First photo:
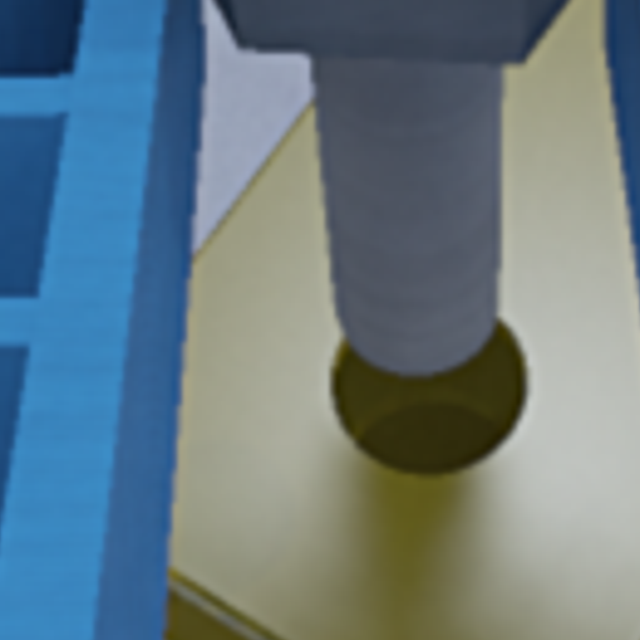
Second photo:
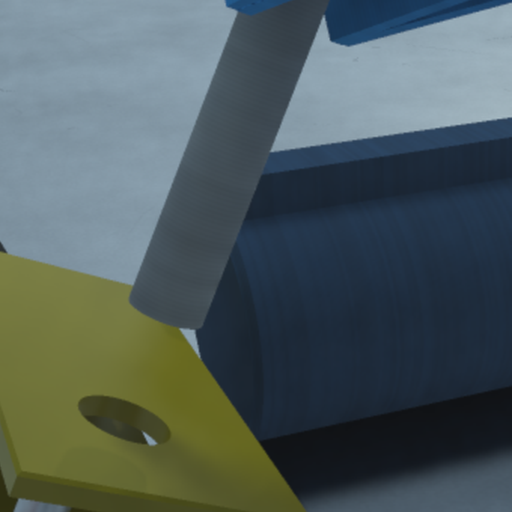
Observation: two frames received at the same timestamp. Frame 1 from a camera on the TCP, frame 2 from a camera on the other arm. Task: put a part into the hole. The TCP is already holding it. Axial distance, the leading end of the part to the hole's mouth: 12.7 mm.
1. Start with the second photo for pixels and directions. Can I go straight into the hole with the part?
Yes. It's lined up and straight, so guide it straight in.
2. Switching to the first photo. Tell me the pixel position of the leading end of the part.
(416, 296)
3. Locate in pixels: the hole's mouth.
(429, 381)
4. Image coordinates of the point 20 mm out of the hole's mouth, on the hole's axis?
(424, 235)
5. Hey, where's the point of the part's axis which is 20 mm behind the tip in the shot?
(409, 130)
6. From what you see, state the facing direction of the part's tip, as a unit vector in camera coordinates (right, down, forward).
[0.00, 0.43, 0.90]
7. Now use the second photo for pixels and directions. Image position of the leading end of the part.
(165, 311)
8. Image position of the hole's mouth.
(124, 419)
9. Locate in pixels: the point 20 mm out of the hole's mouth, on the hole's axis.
(191, 246)
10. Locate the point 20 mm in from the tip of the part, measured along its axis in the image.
(234, 134)
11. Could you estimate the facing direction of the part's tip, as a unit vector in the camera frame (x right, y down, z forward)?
[-0.36, 0.92, 0.13]
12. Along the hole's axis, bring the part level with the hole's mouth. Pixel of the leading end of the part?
(123, 420)
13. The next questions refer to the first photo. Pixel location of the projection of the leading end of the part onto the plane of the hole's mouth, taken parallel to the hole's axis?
(420, 385)
